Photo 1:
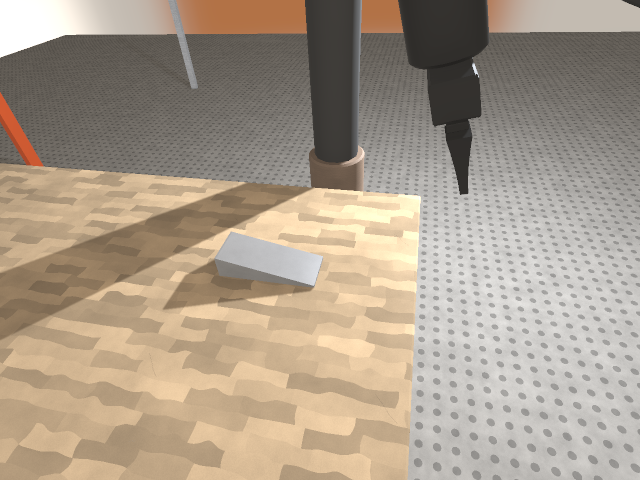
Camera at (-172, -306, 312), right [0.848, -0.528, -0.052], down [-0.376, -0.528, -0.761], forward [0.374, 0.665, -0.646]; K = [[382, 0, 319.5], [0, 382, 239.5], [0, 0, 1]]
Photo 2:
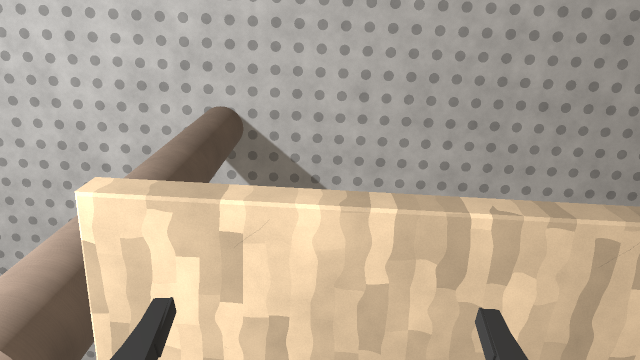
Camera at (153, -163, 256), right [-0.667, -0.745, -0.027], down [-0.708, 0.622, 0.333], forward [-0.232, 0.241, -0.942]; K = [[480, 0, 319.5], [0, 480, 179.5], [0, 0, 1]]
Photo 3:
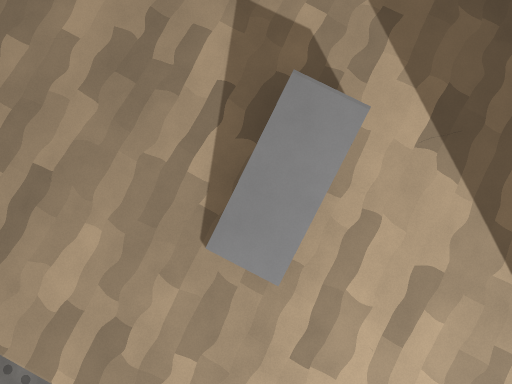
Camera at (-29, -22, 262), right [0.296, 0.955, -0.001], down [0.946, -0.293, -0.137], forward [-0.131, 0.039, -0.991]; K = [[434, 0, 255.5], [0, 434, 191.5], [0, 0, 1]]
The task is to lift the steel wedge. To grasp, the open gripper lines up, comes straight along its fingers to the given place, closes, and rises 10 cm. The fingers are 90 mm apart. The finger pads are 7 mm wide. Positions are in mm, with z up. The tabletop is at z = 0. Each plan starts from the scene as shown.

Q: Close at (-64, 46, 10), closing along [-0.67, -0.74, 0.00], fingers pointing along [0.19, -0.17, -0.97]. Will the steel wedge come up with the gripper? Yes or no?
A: No

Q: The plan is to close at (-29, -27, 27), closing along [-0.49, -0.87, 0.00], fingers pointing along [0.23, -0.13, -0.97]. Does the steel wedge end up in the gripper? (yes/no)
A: no
